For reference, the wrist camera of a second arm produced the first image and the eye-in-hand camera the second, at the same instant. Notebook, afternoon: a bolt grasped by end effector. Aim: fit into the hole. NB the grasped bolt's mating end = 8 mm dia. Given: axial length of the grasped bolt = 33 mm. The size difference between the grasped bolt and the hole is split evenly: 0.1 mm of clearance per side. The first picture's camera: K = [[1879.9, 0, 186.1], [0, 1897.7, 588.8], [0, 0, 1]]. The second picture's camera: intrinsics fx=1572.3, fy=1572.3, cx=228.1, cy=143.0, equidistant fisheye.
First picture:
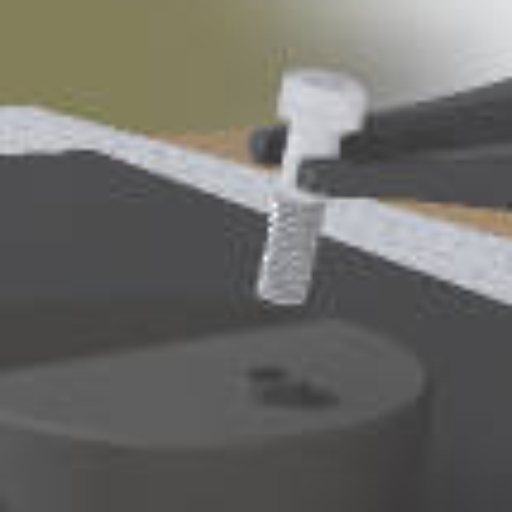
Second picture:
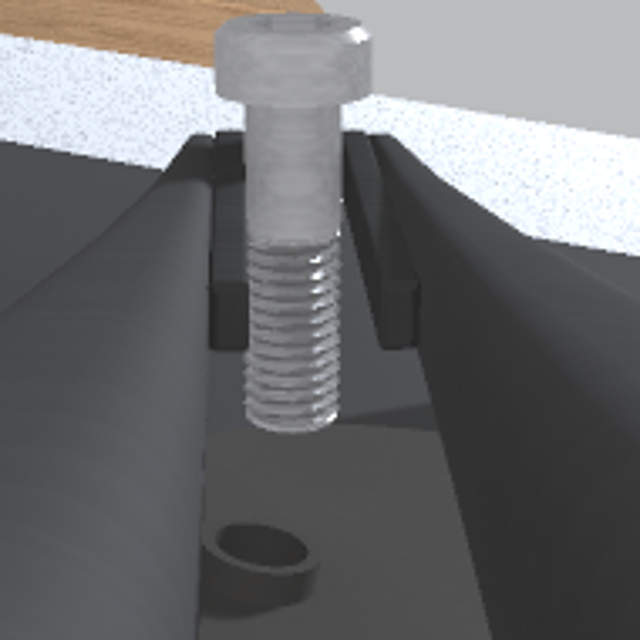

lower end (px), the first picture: (280, 295)
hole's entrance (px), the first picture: (273, 375)
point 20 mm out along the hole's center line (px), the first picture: (282, 247)
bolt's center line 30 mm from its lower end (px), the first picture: (322, 102)
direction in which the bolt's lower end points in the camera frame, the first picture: [-0.18, 0.85, 0.50]
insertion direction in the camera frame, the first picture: [-0.04, 0.92, 0.39]
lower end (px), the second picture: (291, 415)
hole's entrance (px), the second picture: (261, 544)
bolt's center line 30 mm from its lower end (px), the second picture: (293, 62)
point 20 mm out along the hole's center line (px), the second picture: (303, 330)
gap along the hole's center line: 12.6 mm
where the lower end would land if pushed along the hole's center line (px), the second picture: (265, 548)
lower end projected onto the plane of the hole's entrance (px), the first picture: (275, 374)
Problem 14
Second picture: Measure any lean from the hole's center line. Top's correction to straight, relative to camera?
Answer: 3° away from the camera.
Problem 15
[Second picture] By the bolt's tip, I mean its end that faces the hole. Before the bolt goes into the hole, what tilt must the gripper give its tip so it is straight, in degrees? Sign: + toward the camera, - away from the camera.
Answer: +3°
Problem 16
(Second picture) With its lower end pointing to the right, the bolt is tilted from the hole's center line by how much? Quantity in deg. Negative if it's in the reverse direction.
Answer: 10
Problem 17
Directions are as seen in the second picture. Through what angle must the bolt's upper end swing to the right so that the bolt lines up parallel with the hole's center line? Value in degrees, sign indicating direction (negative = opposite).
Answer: 10
